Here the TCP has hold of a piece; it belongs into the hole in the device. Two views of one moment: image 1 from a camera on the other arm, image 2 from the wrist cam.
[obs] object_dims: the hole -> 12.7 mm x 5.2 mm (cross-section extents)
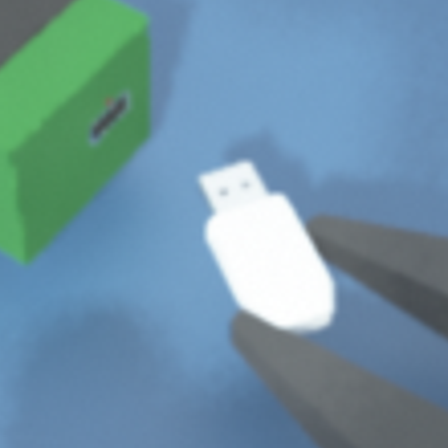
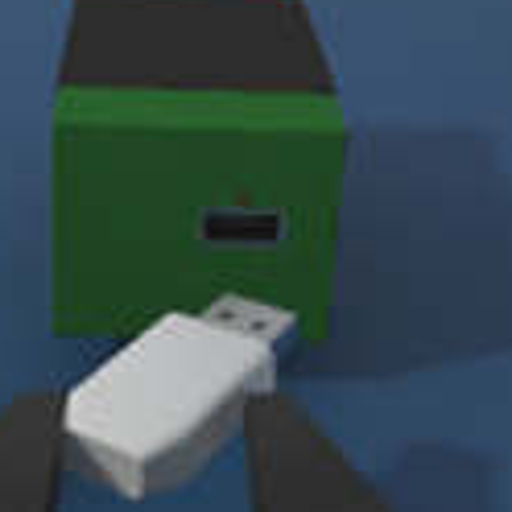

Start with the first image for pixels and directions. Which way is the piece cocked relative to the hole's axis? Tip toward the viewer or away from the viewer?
away

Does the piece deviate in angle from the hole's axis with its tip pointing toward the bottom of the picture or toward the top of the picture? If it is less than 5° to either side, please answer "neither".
up
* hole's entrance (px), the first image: (109, 118)
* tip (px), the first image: (223, 175)
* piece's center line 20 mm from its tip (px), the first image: (260, 245)
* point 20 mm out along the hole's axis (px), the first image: (181, 157)
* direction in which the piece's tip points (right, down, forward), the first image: [-0.38, -0.78, 0.50]
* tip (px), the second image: (261, 316)
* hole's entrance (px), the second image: (241, 227)
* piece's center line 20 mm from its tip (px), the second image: (189, 382)
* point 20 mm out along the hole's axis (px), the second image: (249, 285)
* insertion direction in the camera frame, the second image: [0.01, -0.37, 0.93]
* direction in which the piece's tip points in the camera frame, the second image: [0.55, -0.32, 0.77]
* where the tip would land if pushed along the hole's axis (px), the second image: (247, 224)
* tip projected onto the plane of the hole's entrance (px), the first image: (111, 113)
